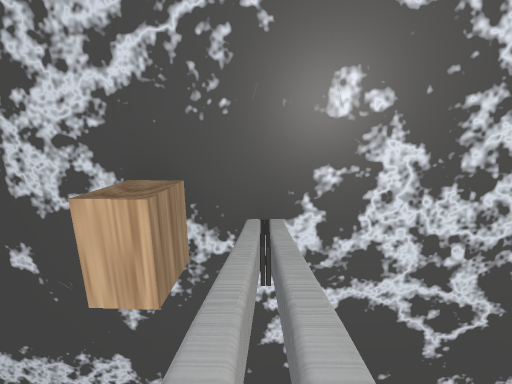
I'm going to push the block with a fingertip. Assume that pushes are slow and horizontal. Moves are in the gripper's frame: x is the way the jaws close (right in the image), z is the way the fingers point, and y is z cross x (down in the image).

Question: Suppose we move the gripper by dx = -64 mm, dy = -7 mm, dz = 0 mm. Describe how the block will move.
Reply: It slides along with almost no turn.
